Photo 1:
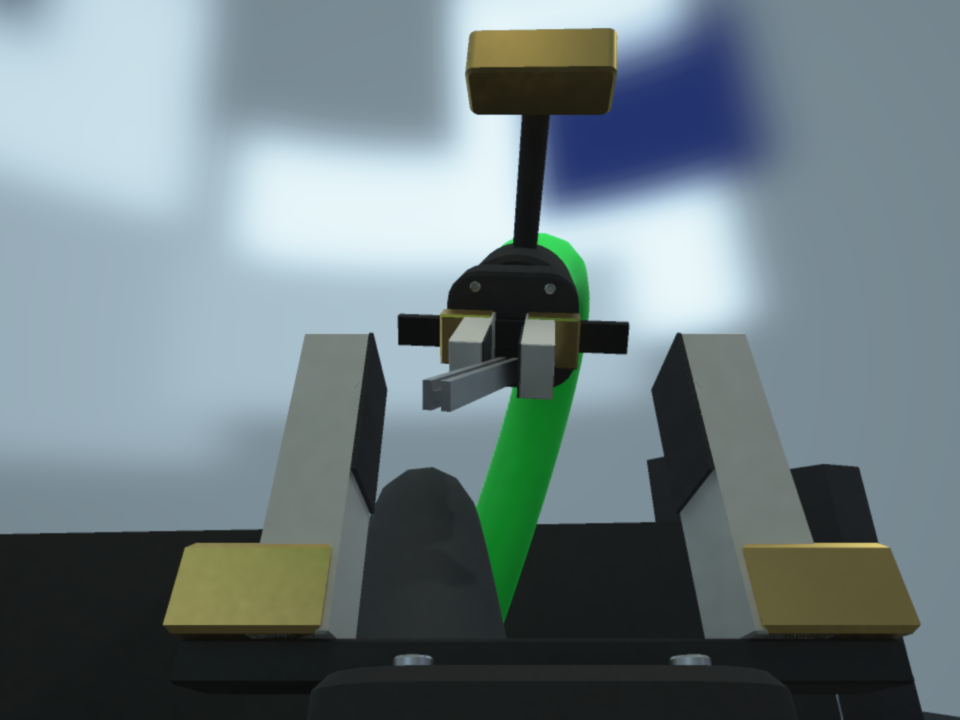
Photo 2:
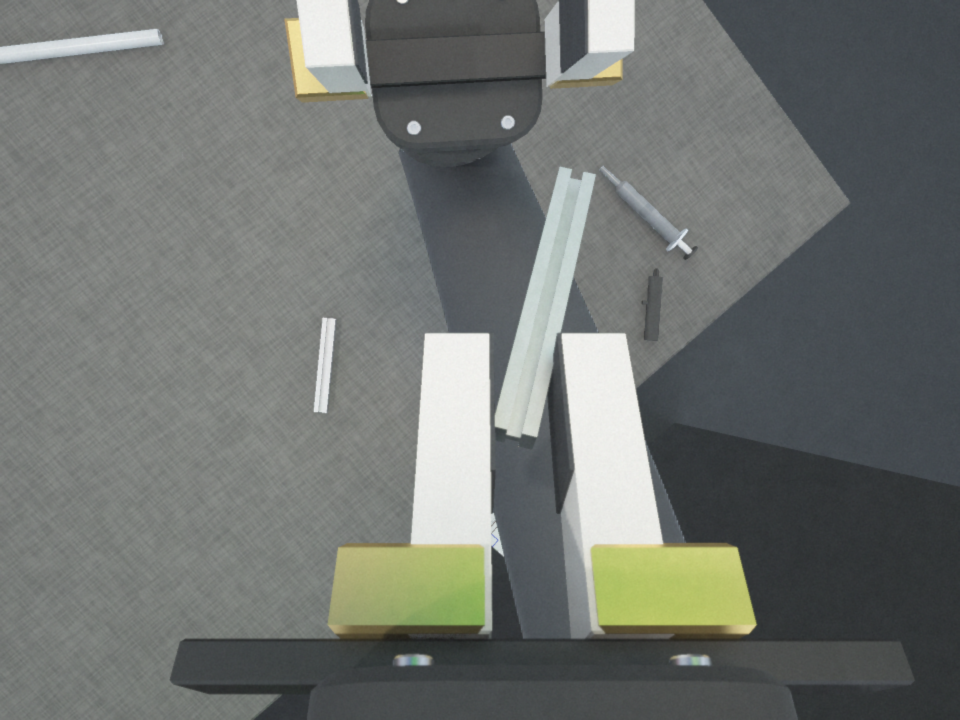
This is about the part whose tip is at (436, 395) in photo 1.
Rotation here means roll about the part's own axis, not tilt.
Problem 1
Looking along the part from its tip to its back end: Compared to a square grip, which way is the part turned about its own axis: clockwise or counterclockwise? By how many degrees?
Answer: counterclockwise, 1.7°
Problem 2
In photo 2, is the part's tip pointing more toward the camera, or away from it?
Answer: away
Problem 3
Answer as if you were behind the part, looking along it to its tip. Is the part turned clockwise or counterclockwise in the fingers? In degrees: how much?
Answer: clockwise, 1.7°
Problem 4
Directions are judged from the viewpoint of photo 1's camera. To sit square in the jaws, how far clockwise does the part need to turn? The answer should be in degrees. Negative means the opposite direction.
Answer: 1.7
